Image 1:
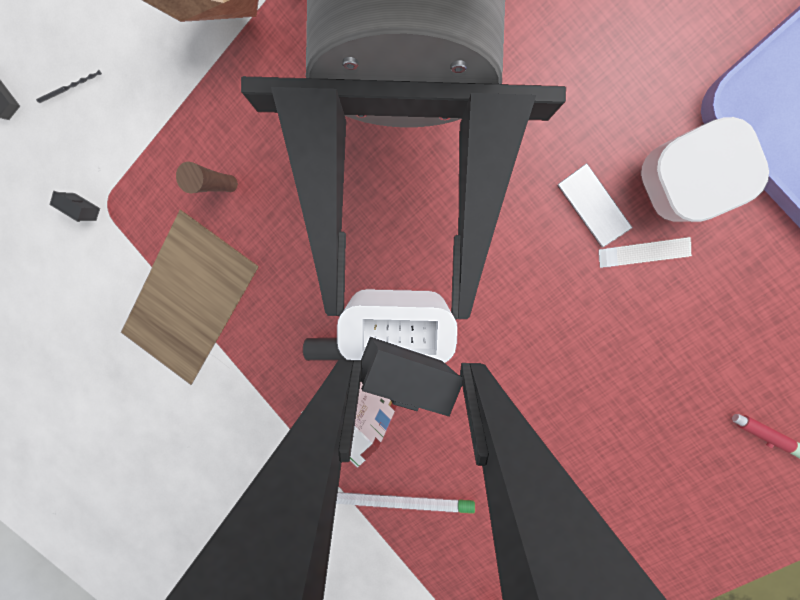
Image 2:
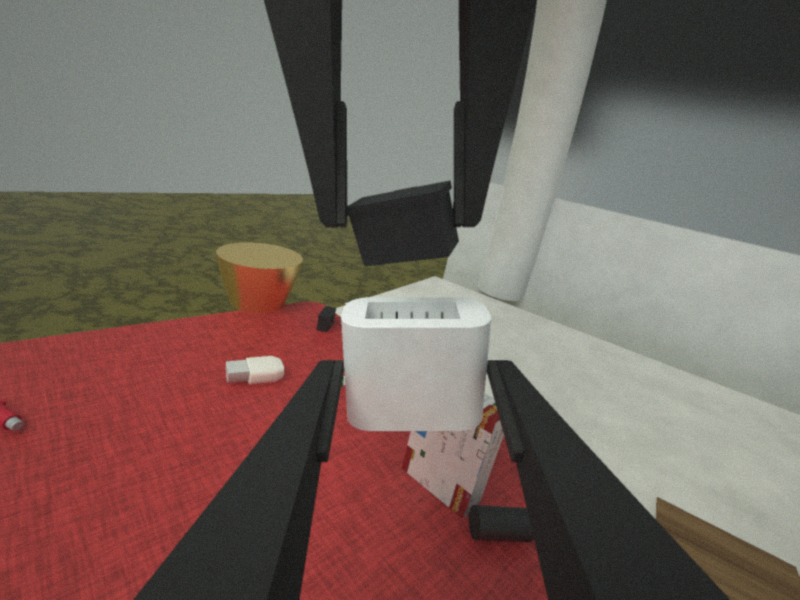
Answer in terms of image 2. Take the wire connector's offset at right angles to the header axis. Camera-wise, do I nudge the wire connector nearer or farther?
nearer
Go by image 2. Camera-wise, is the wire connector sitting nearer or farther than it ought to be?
farther
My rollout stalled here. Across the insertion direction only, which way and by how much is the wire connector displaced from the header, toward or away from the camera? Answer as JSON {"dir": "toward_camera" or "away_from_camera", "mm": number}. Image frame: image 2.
{"dir": "away_from_camera", "mm": 4.6}
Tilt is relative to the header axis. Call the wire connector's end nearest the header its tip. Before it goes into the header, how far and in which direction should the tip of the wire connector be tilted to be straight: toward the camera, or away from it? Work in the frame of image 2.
3° toward the camera
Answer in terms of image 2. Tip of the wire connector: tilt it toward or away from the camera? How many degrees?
Toward, 3°
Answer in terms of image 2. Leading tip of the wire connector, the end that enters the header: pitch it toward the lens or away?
Toward the lens
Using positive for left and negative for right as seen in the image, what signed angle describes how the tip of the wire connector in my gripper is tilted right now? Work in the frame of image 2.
-14°
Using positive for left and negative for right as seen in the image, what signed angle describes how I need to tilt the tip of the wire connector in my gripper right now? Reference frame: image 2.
14°
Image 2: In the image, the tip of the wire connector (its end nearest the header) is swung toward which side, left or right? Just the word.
right
